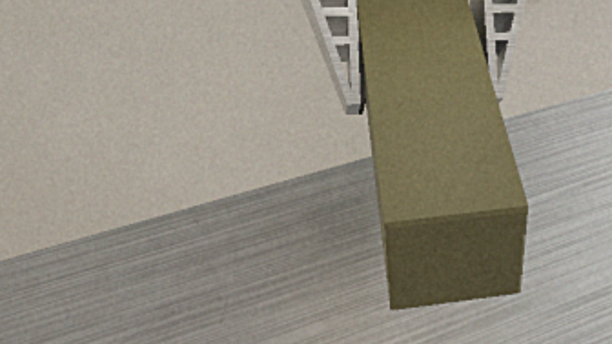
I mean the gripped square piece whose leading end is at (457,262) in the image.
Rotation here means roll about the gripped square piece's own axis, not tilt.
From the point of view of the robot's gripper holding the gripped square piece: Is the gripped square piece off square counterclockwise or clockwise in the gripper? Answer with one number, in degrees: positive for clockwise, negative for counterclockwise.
4.9
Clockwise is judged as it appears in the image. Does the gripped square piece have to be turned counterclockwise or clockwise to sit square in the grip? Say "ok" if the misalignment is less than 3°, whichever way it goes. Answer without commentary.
Clockwise
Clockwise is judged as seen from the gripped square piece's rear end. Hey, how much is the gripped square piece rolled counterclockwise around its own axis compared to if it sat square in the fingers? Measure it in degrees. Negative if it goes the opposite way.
-4.9
